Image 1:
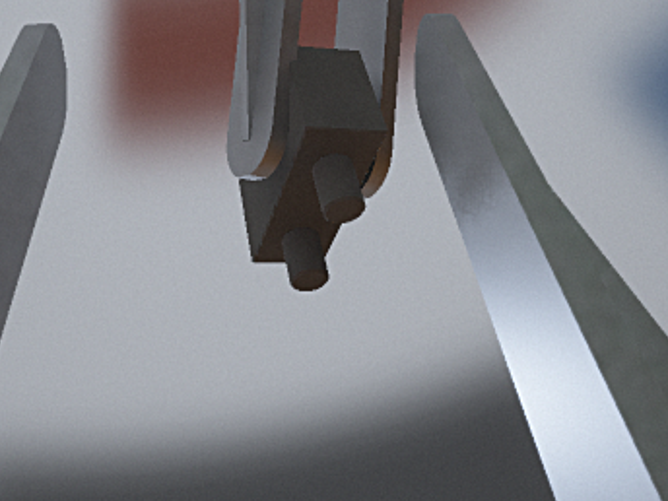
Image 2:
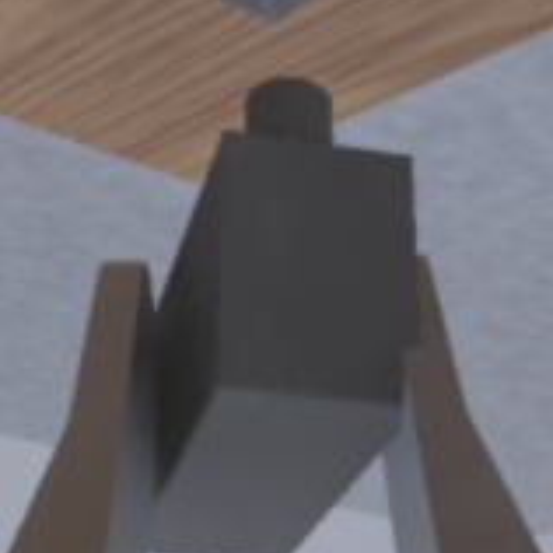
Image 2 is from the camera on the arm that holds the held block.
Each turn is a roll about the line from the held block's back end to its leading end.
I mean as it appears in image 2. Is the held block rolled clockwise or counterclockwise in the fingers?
Clockwise
